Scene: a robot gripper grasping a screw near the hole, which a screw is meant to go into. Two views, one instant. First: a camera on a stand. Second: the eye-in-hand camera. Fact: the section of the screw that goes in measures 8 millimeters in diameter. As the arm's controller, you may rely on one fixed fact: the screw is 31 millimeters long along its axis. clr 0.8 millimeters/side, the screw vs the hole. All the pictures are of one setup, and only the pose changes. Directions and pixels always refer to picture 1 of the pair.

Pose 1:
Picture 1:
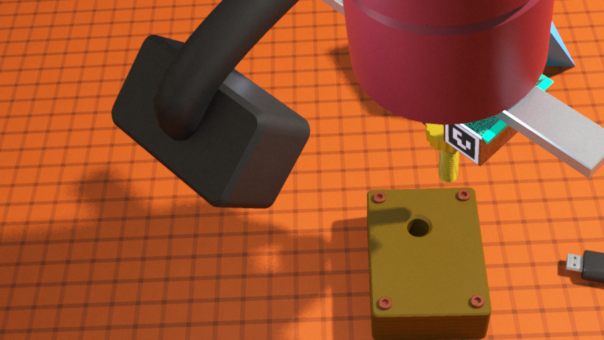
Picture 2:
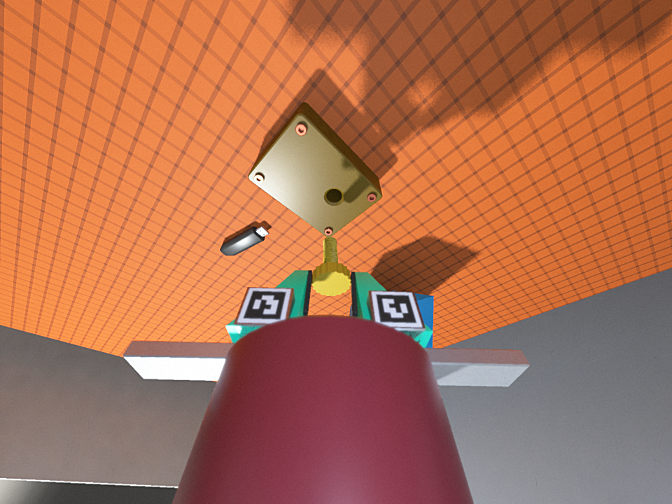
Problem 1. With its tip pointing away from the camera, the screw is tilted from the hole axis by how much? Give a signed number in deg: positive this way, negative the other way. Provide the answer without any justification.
-2
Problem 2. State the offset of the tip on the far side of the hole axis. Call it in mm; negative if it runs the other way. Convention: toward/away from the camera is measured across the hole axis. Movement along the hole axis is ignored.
11
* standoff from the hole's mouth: 23 mm

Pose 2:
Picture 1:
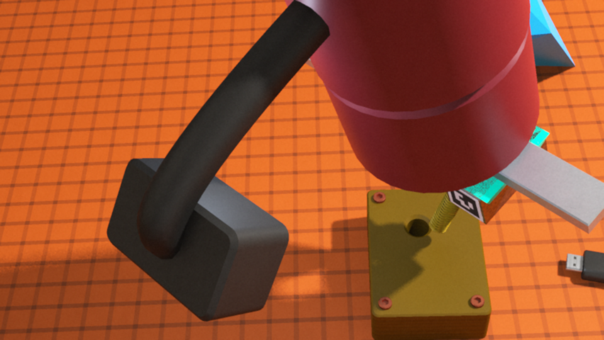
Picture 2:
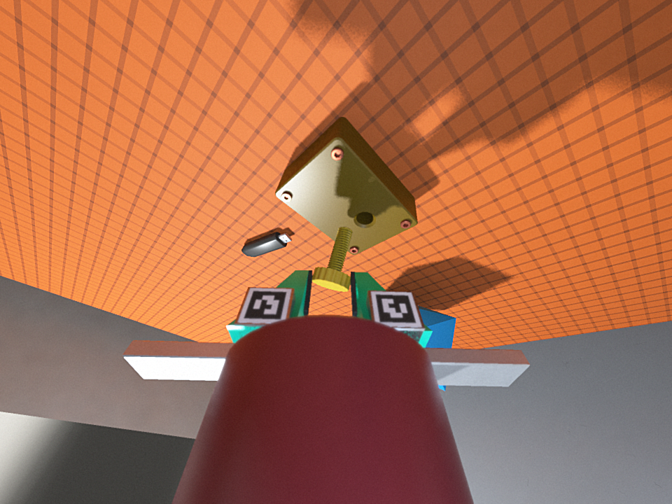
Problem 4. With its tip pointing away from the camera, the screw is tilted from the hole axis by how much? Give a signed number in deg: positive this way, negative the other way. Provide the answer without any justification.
-10
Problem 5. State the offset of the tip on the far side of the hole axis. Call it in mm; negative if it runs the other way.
-5
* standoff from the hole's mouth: 8 mm

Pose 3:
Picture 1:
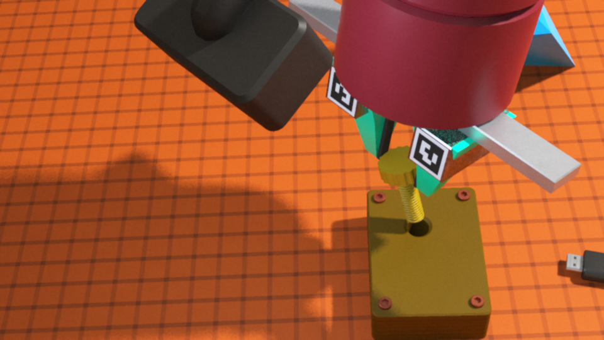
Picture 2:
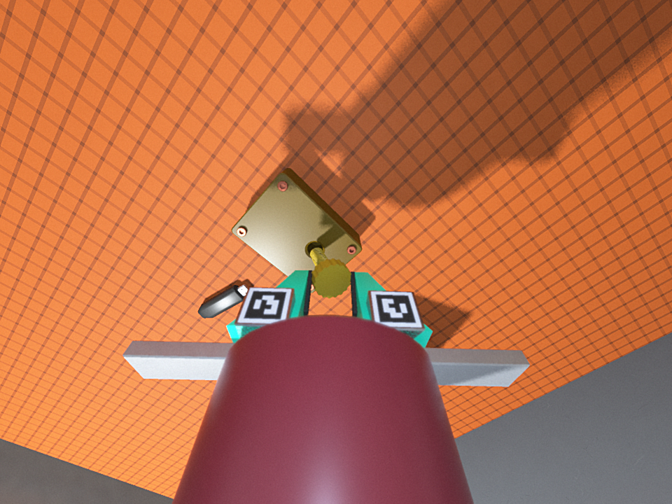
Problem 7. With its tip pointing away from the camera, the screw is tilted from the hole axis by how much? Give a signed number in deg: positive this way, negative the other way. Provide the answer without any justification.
-13
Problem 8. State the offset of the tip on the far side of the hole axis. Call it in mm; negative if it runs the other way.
0
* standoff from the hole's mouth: 6 mm

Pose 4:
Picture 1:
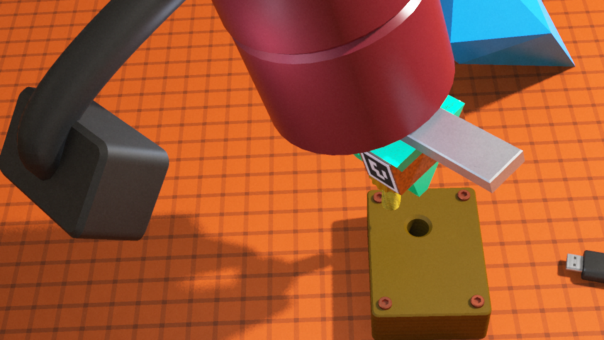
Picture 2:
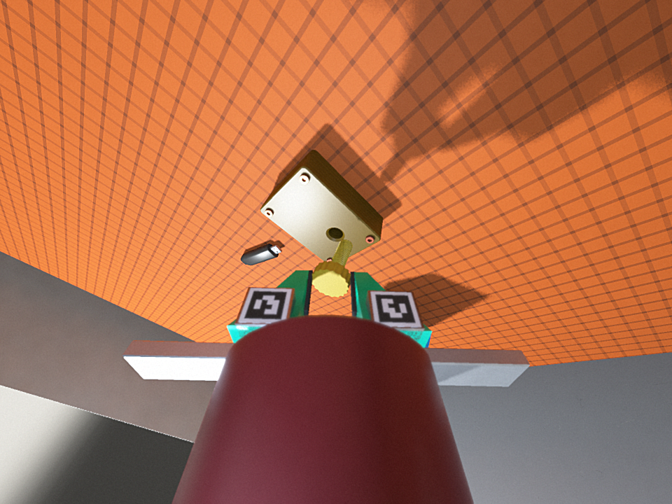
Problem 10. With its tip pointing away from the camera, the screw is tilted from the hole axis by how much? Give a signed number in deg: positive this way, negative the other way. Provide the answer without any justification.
7
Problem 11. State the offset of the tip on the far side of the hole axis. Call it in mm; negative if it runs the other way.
1
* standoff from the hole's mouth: 14 mm

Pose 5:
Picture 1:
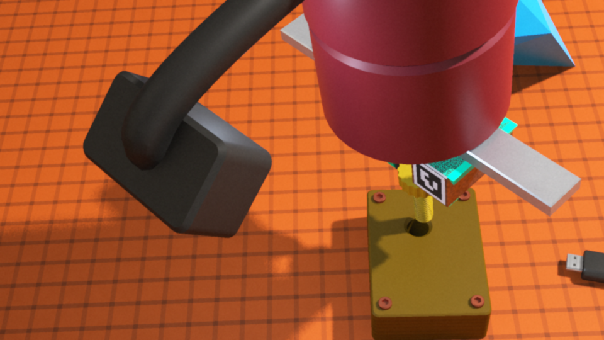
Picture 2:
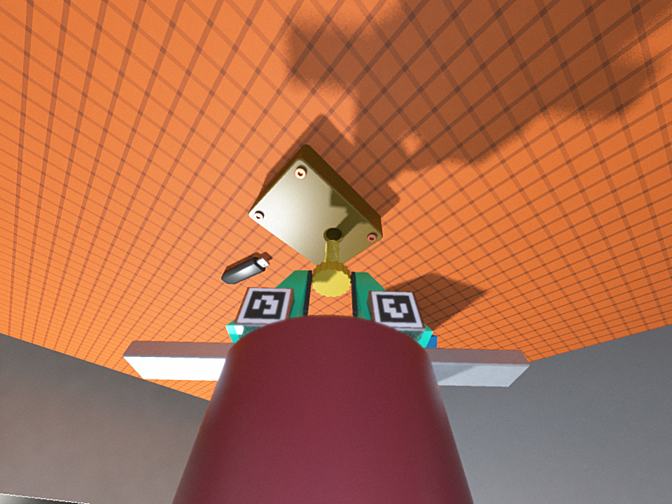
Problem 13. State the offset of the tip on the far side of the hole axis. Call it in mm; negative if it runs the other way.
2
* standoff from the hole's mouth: 5 mm
